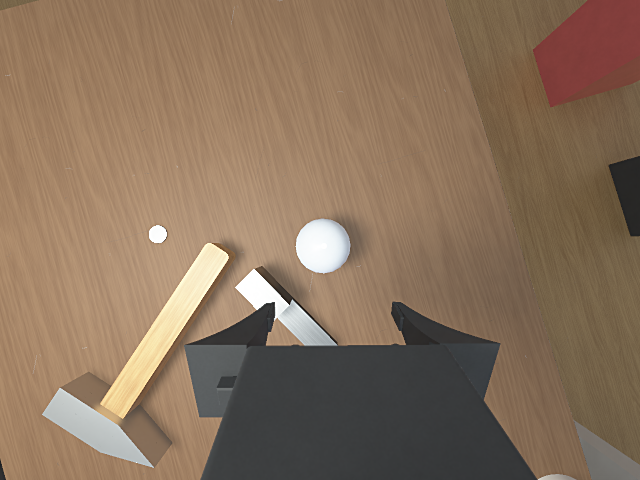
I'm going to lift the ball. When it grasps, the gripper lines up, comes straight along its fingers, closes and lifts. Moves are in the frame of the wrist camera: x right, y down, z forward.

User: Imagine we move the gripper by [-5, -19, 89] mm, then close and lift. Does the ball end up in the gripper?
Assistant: No
